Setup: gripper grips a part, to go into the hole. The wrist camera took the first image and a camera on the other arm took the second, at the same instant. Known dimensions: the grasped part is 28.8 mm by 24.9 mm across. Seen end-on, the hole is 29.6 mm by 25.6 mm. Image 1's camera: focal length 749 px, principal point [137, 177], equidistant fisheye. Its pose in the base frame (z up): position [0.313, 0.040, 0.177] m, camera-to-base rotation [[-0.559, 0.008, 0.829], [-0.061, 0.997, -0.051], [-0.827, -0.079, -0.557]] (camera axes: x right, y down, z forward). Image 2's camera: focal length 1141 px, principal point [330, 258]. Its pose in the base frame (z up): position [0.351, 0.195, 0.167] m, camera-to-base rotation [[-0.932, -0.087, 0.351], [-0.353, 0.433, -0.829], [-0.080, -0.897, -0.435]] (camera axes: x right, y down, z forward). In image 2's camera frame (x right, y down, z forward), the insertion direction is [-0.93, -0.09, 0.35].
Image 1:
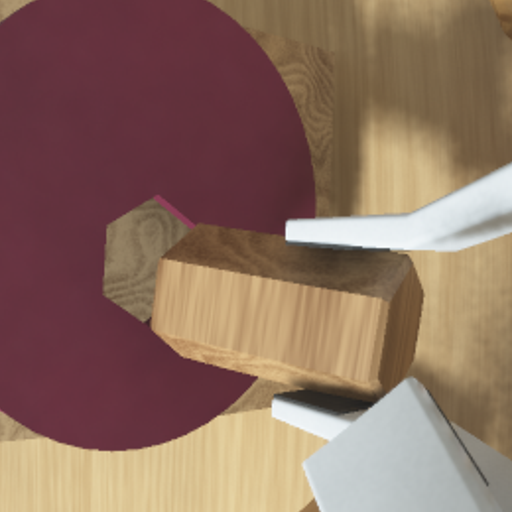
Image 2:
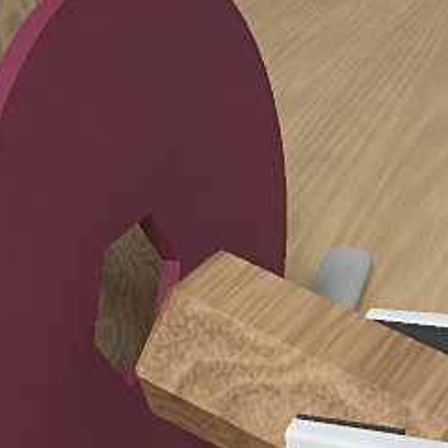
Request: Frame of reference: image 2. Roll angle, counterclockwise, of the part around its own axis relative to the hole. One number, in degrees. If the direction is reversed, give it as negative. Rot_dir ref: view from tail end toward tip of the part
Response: 0

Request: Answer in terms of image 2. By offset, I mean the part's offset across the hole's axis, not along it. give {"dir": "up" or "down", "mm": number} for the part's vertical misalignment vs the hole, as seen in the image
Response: {"dir": "down", "mm": 3.9}

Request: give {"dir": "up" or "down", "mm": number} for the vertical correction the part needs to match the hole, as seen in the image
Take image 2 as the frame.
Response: {"dir": "up", "mm": 3.9}

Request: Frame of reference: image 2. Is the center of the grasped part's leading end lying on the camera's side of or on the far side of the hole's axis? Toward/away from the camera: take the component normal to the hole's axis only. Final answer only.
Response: camera's side

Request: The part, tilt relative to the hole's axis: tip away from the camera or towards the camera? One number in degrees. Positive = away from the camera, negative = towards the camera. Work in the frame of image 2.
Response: -6

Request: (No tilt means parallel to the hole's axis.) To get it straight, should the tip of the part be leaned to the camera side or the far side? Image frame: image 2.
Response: Lean it 6° to the far side.
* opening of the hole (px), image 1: [154, 261]
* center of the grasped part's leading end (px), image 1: [185, 289]
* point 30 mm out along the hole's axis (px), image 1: [245, 273]
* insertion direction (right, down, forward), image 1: [-0.56, 0.01, 0.83]
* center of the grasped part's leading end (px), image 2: [180, 328]
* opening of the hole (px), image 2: [139, 299]
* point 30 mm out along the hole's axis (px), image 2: [304, 318]
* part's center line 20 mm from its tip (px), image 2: [288, 381]
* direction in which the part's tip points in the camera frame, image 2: [-0.88, -0.40, 0.25]
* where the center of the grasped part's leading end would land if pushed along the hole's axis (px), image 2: [125, 321]
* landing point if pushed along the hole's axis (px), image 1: [157, 284]

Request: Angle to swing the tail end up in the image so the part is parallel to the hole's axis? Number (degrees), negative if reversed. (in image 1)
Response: 2

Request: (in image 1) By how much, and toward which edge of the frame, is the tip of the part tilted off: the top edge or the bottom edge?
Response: 2° toward the top edge

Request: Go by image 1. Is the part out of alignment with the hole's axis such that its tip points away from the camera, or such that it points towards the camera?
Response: towards

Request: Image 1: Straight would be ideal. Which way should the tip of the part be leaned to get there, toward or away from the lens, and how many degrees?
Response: Away from the lens, 19°
